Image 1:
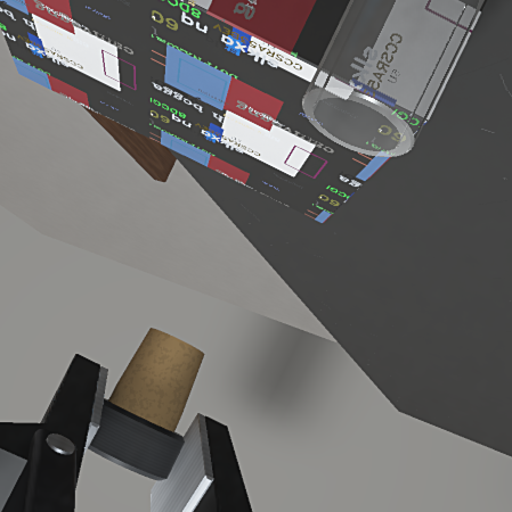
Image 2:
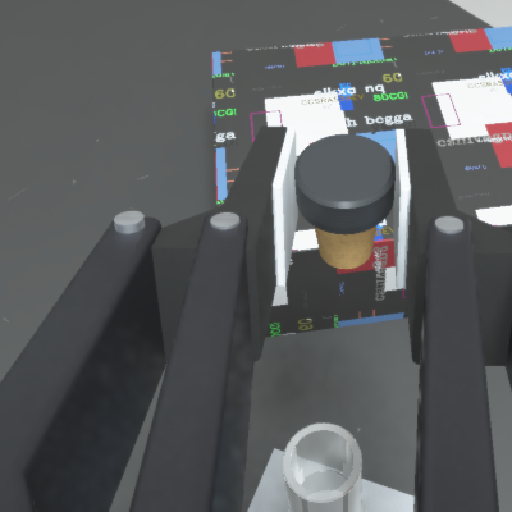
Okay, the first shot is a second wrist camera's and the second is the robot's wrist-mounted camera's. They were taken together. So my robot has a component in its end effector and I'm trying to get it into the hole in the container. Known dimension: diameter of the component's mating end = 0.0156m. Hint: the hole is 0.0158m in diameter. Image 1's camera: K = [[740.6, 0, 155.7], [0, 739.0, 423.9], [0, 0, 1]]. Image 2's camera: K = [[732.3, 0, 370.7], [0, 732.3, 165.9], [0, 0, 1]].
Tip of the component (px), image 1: (177,341)
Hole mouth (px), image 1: (356,125)
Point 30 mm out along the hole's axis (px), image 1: (278,286)
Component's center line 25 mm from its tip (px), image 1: (127,445)
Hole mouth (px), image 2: (322,460)
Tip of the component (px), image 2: (345,246)
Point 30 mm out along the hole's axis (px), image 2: (318,408)
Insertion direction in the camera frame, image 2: [-0.02, 0.68, 0.73]
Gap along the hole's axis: 42.9 mm
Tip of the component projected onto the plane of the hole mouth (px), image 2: (346,337)
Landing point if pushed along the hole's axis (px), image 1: (264,159)
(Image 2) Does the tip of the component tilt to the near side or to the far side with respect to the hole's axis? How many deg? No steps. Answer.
0 degrees
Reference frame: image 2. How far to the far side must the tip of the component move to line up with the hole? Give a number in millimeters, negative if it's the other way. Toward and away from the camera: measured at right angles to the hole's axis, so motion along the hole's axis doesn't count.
-34.5
